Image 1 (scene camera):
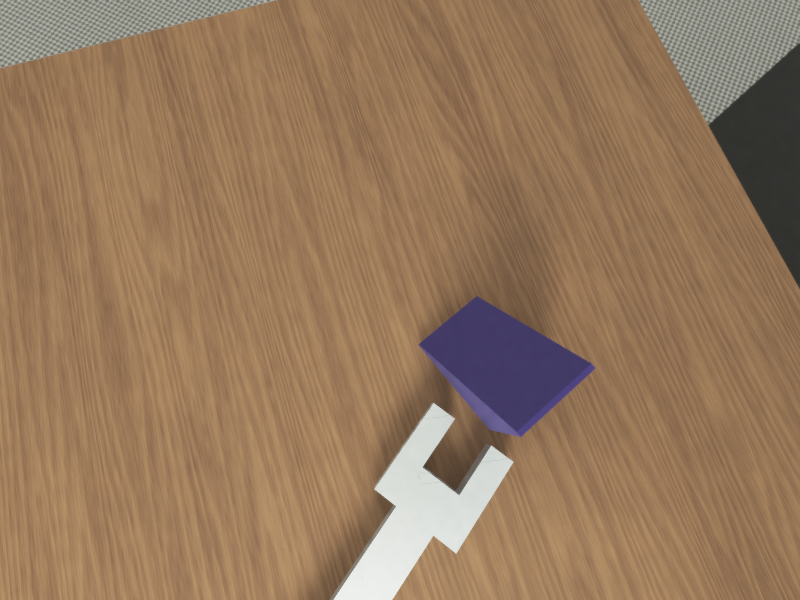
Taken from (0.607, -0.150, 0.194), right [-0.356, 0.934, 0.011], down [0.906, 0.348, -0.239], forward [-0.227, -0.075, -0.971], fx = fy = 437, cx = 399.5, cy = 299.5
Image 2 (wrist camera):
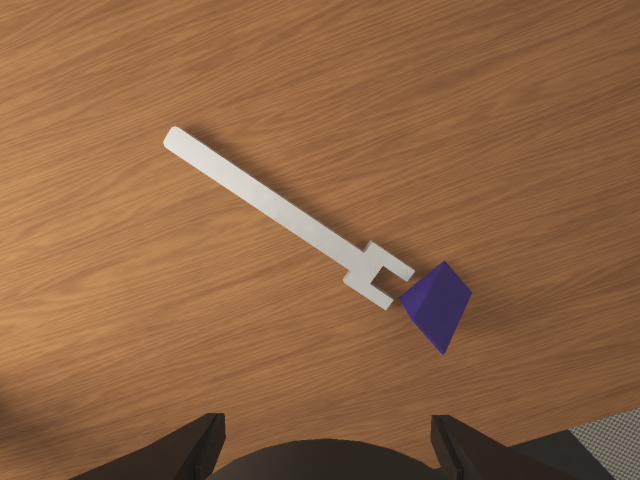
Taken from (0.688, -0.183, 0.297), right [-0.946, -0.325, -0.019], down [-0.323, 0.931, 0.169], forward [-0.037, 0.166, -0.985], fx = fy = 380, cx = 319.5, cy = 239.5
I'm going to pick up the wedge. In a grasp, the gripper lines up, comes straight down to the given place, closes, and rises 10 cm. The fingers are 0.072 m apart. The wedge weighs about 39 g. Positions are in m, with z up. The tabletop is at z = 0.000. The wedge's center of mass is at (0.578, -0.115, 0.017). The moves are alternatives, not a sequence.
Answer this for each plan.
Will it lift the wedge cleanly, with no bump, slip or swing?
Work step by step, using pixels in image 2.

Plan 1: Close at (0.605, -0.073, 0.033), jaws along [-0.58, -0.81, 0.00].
Open fingertips: (344, 378) and (425, 326)
Their height above the table: 0.033 m
Way in: a finger hits the wedge at (434, 340).
Answer: No.

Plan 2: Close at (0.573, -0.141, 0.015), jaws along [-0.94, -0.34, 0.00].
Open fingertips: (403, 278) and (499, 277)
Their height above the table: 0.015 m
Way in: clear.
The fingers overlap it by 0.011 m from their tips.
They meet a corner or a slope.
That's too steep for friction to hold.
Answer: No.
